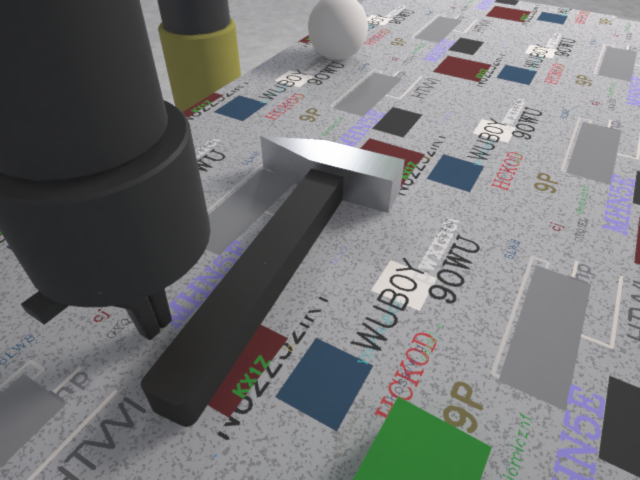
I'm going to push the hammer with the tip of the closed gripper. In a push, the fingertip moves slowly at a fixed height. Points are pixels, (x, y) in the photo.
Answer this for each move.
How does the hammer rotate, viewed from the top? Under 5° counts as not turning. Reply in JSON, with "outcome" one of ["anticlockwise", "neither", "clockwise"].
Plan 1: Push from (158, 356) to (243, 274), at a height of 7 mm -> {"outcome": "neither"}
